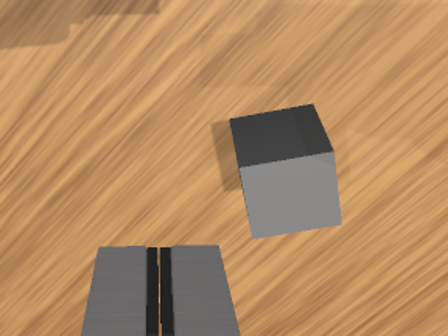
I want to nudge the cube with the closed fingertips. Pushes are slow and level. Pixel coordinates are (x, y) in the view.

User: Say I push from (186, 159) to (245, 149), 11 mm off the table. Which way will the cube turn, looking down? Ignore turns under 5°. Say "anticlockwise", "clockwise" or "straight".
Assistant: clockwise
